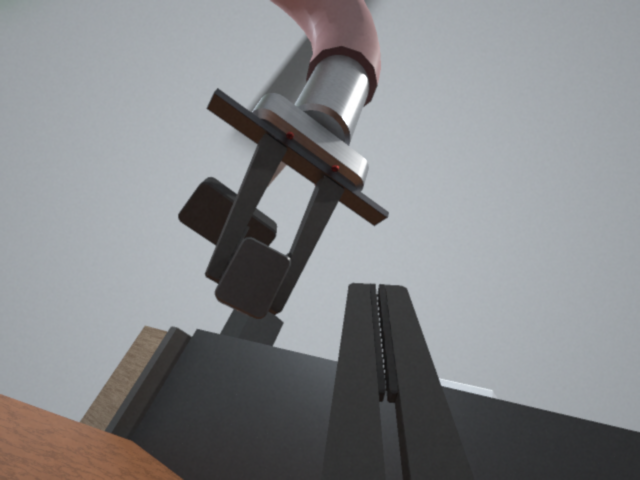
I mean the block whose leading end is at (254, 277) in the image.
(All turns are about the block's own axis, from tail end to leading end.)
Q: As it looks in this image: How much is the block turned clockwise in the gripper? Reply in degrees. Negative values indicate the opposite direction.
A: -2
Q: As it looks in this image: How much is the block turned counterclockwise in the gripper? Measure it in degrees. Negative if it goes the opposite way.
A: 2
